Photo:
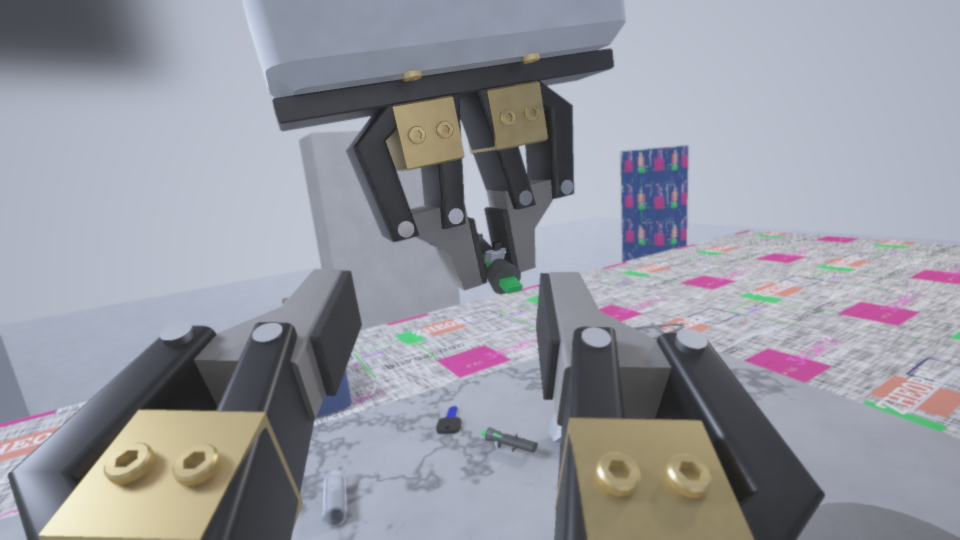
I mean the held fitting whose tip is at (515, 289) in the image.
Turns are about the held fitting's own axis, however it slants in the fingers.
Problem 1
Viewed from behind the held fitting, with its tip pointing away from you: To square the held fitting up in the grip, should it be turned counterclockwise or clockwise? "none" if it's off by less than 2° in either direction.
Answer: clockwise

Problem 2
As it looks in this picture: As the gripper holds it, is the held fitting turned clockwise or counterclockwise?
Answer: clockwise
